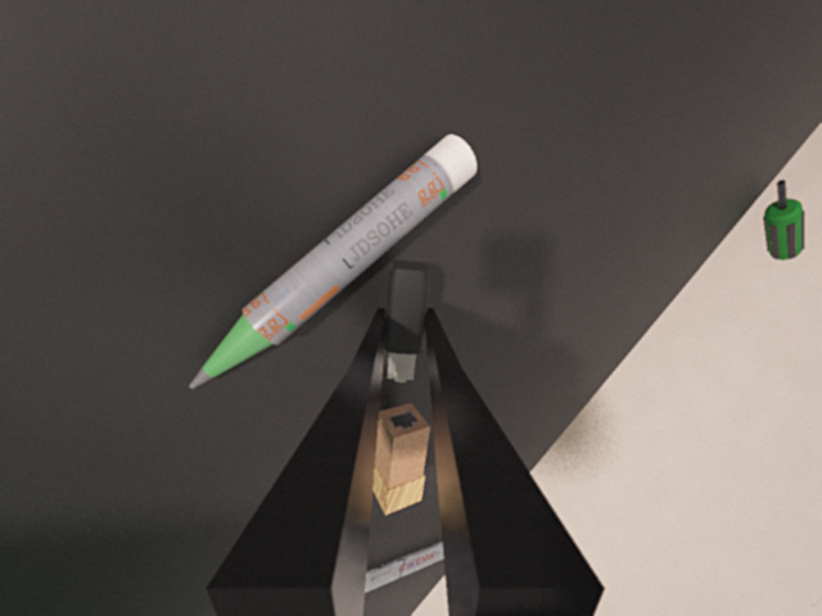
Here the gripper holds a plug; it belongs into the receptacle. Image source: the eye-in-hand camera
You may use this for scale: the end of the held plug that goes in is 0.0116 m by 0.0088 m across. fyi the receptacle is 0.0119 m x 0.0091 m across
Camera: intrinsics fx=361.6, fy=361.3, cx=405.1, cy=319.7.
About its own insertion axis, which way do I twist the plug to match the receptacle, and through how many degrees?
Counterclockwise, through 28 degrees.
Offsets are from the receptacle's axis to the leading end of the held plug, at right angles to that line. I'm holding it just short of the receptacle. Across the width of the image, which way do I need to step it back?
To the right.
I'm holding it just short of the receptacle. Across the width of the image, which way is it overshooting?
To the left.
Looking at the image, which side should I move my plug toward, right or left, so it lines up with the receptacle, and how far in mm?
Right, 3.5 mm
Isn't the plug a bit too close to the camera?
Yes
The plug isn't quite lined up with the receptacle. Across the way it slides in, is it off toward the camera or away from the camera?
toward
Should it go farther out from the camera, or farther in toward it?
Farther out from the camera, 2.2 mm.
